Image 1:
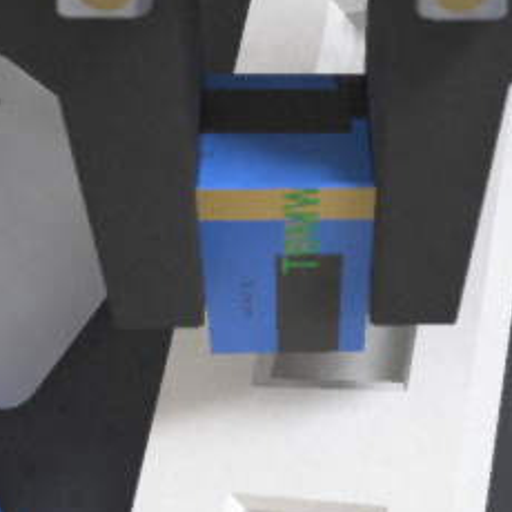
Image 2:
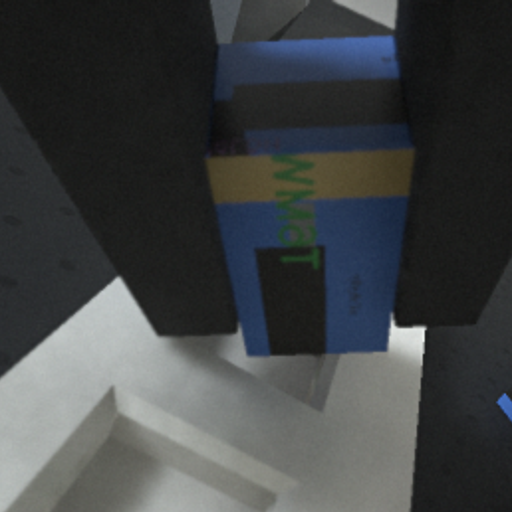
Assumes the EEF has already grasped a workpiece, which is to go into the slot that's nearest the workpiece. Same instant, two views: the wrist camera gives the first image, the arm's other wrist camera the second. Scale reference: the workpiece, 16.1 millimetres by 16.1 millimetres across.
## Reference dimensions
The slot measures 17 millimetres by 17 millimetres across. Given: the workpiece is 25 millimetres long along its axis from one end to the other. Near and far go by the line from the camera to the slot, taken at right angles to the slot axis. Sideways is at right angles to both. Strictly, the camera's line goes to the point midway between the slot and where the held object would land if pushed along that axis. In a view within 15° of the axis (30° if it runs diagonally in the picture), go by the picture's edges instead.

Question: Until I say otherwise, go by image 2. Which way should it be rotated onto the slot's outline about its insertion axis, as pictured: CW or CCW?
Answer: CW

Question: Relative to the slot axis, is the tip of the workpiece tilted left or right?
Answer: Right

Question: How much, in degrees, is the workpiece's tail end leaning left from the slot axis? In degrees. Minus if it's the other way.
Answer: +23

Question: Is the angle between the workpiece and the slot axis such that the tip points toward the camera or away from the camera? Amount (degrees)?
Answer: Away, 24°

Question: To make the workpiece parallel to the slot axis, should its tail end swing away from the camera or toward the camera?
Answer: Away

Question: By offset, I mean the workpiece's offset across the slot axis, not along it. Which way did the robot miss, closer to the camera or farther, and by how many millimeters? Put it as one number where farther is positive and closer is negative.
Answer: +1 mm

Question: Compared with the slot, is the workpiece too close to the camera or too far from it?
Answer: Too far

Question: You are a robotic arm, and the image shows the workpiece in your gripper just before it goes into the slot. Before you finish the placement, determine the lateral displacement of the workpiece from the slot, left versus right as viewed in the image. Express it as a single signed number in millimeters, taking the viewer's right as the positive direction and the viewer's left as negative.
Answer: +4 mm

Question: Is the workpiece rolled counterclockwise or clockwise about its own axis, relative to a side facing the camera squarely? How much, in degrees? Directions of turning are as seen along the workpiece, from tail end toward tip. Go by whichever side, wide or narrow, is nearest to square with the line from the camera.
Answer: 0°
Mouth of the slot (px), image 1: [341, 304]
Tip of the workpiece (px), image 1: [287, 296]
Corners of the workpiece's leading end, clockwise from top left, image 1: [215, 244], [356, 243], [363, 353], [211, 355]
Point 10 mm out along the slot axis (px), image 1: [297, 270]
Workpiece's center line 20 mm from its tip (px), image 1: [285, 162]
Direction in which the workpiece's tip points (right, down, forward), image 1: [-0.04, 0.64, 0.77]
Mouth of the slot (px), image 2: [267, 330]
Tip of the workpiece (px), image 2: [315, 304]
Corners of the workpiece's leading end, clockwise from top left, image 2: [250, 260], [376, 254], [387, 353], [247, 359]
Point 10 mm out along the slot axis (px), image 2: [303, 262]
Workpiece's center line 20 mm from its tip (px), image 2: [309, 143]
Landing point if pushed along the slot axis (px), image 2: [294, 340]
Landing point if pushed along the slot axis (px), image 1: [312, 315]

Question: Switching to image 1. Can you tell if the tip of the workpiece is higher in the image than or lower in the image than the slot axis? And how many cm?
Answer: Lower, 0.3 cm

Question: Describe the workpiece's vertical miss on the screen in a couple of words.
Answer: Too far down
